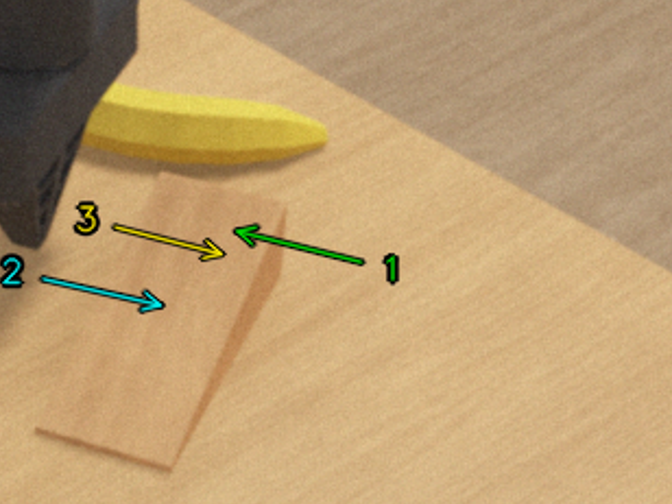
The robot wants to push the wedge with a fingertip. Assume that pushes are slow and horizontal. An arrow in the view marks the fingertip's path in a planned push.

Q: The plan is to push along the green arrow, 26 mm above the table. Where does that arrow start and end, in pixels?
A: From (361, 262) to (237, 231)

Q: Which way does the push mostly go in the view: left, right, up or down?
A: left

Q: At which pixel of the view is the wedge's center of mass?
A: (181, 299)

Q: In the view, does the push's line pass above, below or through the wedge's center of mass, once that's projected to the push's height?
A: Above it

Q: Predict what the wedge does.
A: It slides, and turns counterclockwise by about 15° (seen from above).
